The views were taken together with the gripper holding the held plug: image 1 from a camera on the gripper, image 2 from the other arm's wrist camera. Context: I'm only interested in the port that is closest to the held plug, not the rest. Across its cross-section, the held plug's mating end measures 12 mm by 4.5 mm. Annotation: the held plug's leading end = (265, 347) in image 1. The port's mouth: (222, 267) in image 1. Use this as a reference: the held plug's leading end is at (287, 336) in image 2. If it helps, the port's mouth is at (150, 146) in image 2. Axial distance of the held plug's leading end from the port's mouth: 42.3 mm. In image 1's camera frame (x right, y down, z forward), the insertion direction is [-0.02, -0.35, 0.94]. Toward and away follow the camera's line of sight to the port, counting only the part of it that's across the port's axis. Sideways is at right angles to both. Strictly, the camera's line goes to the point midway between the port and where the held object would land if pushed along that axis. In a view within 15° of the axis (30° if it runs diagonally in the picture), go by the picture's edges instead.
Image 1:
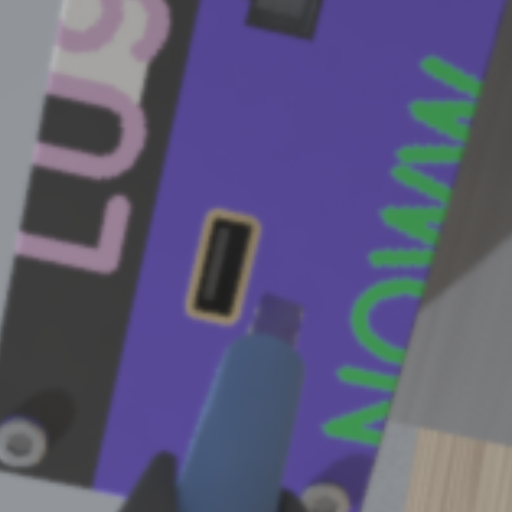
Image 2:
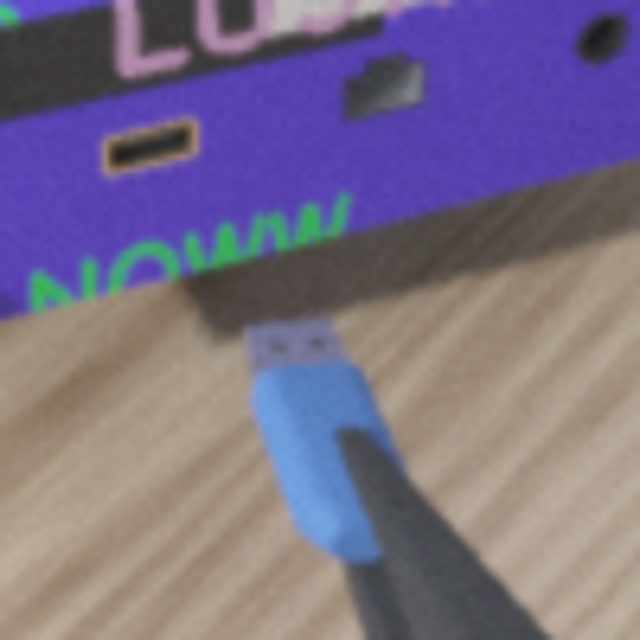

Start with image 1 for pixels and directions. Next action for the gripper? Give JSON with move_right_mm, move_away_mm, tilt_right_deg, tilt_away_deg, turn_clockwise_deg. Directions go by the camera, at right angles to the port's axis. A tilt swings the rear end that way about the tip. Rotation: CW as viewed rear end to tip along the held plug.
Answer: {"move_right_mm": -4.0, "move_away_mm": 3.1, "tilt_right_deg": 9, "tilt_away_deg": -6, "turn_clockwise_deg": -6}

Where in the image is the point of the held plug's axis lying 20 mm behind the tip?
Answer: (239, 441)

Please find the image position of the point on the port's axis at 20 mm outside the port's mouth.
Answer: (225, 314)

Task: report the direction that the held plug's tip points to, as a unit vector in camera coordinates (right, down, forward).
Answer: [0.13, -0.46, 0.88]

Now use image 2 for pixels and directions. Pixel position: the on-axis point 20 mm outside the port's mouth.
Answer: (198, 228)

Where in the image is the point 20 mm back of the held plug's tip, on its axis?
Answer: (322, 424)

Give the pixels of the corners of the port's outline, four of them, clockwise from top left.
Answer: (107, 142), (191, 122), (192, 151), (109, 171)

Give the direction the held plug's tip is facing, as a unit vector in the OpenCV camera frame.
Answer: [-0.24, -0.50, 0.83]

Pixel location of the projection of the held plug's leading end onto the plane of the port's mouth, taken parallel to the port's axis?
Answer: (178, 155)

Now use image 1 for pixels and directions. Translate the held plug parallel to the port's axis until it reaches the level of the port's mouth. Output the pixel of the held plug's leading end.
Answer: (251, 241)
